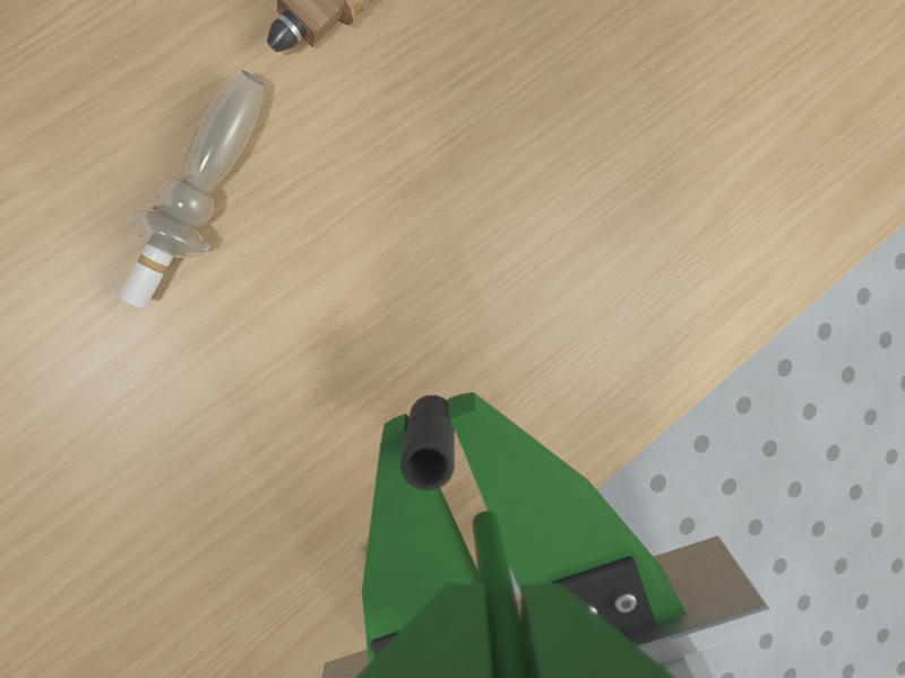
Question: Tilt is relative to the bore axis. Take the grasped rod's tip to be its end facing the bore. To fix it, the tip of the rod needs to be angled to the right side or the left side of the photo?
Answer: It needs to be angled to the right side.
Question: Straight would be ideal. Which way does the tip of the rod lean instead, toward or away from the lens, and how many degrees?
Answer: Toward the lens, 3°
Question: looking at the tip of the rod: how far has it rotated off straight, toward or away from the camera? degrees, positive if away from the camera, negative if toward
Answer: -3°
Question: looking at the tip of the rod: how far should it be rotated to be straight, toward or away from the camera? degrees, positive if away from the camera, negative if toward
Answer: +3°
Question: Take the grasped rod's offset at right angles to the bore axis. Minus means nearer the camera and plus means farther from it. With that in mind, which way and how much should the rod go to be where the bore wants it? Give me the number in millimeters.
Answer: -10 mm
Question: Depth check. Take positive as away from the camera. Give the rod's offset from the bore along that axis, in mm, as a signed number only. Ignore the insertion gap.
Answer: +10
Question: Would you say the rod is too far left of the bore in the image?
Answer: No
